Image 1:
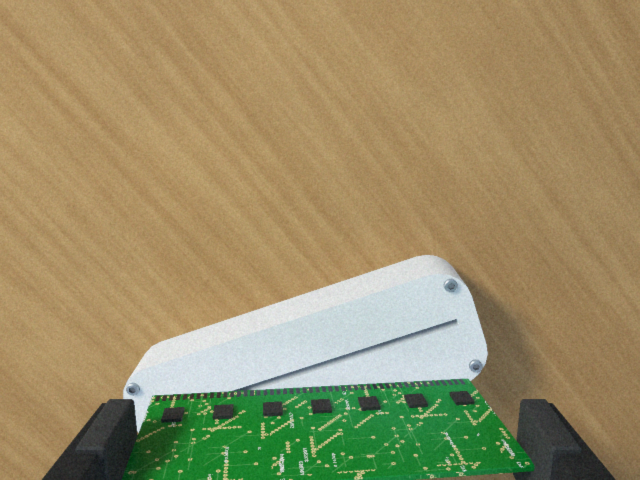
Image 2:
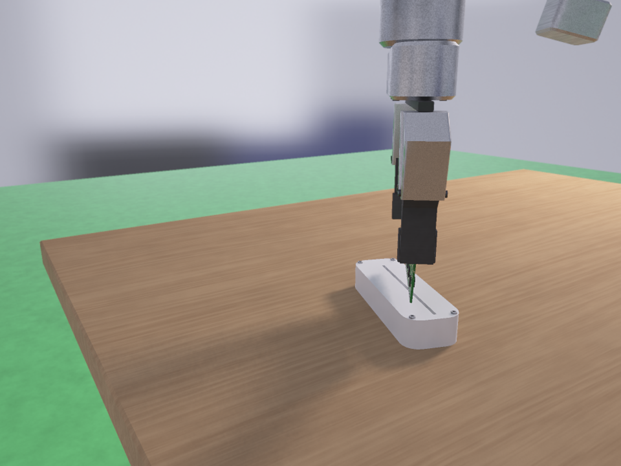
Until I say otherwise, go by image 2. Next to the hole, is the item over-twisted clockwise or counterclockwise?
clockwise
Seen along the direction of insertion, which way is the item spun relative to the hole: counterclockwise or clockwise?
It's spun clockwise.
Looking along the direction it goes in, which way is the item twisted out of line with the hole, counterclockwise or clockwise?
It's twisted 19° clockwise out of line.
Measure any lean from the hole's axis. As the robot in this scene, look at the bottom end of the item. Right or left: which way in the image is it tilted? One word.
left
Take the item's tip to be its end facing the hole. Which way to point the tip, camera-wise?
Toward the camera.
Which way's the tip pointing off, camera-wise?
Away from the camera.
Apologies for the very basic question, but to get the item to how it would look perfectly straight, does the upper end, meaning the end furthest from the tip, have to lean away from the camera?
Yes
